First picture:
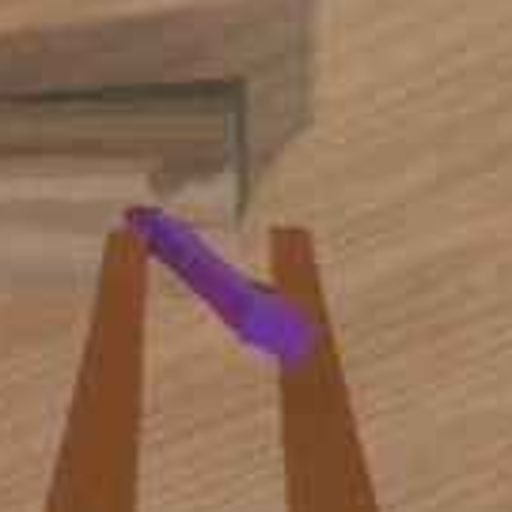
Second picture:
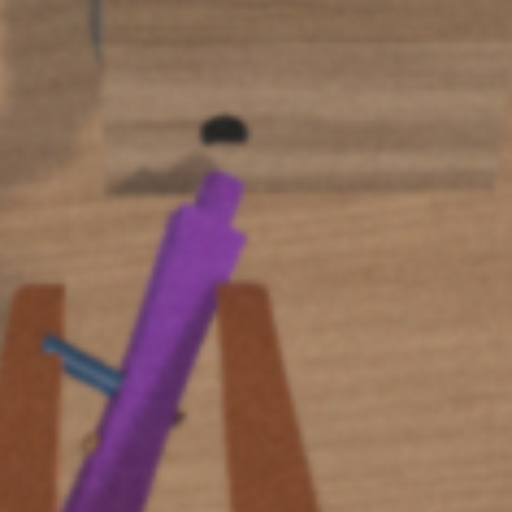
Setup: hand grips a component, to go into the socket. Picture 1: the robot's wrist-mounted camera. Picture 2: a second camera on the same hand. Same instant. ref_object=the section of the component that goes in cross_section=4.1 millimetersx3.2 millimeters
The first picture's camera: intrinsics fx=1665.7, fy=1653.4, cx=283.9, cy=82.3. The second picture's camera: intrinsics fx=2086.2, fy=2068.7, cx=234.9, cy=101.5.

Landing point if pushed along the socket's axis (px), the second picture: [222, 150]
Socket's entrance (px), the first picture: [144, 218]
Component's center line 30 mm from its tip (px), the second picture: [125, 450]
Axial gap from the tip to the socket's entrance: 5 mm
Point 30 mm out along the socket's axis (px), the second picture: [236, 368]
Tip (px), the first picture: [143, 218]
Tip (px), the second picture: [223, 183]
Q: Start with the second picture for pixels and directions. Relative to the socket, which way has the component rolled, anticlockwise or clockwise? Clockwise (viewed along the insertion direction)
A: Clockwise
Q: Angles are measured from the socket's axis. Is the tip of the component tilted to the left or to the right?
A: The tip is tilted to the right.
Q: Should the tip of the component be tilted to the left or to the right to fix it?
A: The tip should be tilted to the left.
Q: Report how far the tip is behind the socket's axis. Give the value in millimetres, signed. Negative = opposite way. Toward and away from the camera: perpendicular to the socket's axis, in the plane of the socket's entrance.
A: 2
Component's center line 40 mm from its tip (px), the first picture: [255, 314]
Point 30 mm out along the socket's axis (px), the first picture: [135, 339]
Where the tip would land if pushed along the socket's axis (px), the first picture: [144, 202]
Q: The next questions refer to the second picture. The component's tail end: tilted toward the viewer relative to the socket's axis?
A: No
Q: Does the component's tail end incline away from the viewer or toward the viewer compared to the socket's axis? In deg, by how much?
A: Away, 10°
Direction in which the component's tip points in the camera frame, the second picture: [0.28, -0.76, 0.58]
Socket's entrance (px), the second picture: [223, 133]
